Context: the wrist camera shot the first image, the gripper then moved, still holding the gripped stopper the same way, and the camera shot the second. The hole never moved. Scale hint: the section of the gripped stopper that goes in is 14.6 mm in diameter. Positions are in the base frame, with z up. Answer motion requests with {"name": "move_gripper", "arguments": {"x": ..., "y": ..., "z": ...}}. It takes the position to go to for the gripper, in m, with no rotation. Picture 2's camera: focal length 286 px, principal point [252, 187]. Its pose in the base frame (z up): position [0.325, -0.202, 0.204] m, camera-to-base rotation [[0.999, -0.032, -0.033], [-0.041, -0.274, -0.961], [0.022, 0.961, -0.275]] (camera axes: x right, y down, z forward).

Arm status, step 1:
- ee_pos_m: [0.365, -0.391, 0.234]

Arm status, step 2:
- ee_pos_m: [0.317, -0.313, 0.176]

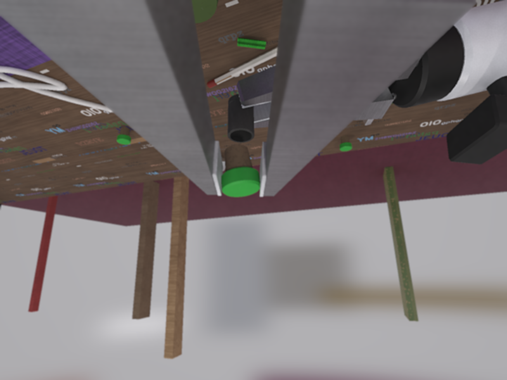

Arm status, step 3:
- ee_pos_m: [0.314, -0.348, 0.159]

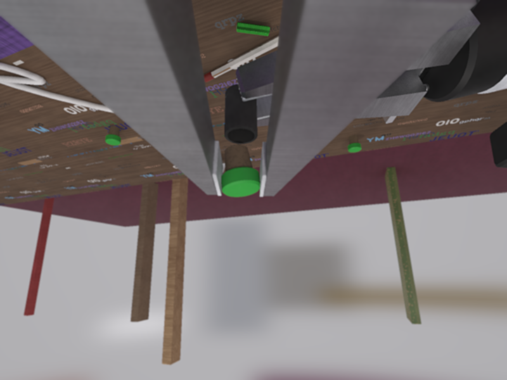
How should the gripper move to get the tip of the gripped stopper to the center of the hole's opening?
{"name": "move_gripper", "arguments": {"x": 0.317, "y": -0.348, "z": 0.151}}

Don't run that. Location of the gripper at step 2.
[0.317, -0.313, 0.176]
